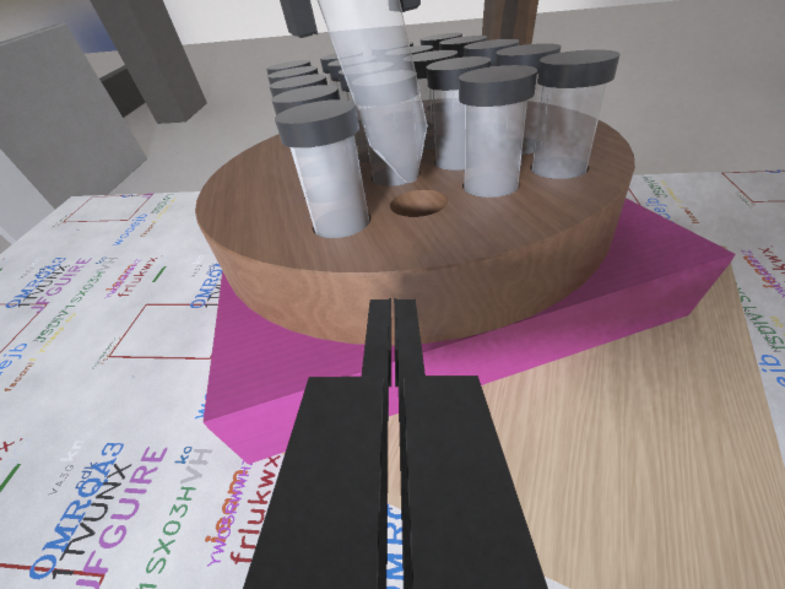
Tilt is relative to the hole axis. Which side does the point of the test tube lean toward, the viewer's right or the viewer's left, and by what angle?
The viewer's right, 9°

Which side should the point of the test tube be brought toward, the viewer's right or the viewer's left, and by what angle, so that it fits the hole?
The viewer's left, 9°

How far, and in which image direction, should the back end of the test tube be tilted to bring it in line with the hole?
9° to the right

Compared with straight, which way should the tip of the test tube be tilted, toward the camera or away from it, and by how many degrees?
Toward the camera, 12°

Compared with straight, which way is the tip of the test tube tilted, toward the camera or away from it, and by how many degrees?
Away from the camera, 12°

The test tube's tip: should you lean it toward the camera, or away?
toward

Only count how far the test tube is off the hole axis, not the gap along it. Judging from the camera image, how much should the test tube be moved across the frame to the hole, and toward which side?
3.0 mm toward the right

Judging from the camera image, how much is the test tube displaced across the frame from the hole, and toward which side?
3.0 mm toward the left

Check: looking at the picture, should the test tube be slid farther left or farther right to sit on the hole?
Farther right

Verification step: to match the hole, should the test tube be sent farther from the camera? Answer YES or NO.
NO

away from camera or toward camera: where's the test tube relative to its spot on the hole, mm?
away from camera, 6.5 mm

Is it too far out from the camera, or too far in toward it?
Too far out from the camera, 6.5 mm.
